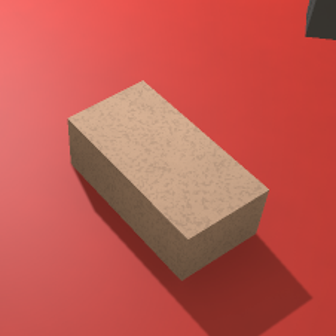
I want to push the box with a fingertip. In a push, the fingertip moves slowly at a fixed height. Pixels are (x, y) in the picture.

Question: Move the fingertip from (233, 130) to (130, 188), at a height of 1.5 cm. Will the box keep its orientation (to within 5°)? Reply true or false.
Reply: false
